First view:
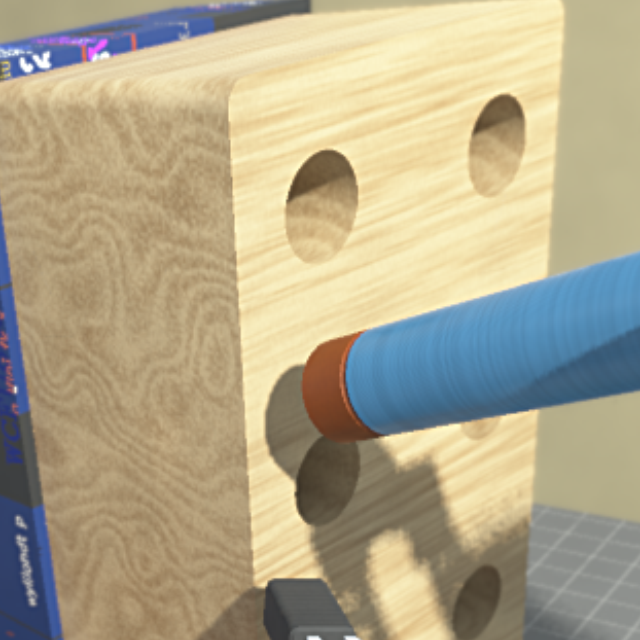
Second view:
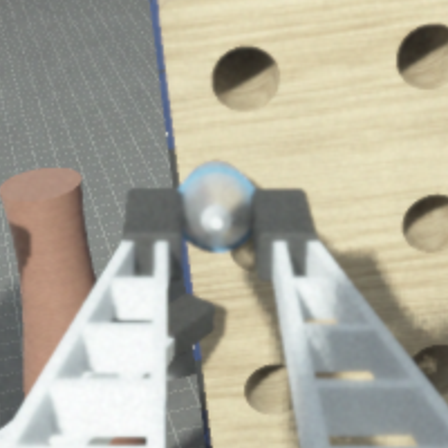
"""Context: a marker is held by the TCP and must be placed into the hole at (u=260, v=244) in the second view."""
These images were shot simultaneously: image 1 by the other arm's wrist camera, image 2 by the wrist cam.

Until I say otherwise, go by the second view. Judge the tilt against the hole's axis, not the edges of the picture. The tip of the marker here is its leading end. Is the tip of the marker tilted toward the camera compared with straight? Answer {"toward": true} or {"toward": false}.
{"toward": false}

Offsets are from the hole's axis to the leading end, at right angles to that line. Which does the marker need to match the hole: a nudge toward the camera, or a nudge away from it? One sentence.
It needs a nudge away from the camera.

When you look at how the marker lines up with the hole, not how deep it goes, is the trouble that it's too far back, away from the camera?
No

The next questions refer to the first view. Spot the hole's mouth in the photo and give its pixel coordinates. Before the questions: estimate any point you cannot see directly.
(328, 478)

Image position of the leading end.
(335, 392)

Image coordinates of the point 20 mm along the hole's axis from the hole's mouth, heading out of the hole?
(445, 513)

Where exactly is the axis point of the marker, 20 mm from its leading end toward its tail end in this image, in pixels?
(459, 363)

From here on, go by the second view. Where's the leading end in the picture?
(216, 192)

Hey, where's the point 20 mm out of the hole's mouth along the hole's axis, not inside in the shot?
(271, 286)

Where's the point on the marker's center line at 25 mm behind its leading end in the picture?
(216, 198)

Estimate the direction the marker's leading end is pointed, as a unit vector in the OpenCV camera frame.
[0.04, -0.04, 1.00]

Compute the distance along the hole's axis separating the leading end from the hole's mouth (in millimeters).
9

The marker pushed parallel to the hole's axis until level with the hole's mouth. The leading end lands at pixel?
(213, 175)

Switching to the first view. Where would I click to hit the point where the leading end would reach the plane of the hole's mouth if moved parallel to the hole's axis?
(281, 380)
